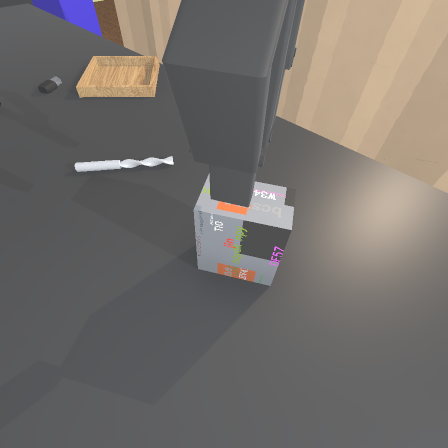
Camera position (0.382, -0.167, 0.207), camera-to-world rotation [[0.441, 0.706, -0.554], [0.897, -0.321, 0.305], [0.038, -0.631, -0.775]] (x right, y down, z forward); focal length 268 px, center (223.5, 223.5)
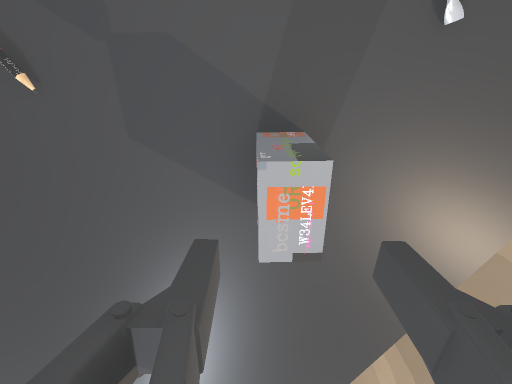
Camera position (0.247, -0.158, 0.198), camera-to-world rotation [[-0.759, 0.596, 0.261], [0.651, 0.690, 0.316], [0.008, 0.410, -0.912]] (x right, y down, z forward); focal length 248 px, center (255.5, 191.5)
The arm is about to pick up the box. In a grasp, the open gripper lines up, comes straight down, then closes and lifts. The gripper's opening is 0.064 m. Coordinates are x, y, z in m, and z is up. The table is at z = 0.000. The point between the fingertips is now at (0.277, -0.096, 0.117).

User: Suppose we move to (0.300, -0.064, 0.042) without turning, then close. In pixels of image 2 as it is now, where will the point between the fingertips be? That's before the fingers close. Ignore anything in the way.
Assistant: (283, 235)

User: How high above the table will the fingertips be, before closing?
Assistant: 0.042 m

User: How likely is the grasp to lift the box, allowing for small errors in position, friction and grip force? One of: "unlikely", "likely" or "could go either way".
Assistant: likely

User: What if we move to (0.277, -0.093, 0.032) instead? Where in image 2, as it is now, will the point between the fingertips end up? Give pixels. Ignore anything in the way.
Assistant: (281, 183)

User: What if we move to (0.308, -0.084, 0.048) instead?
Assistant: (257, 228)
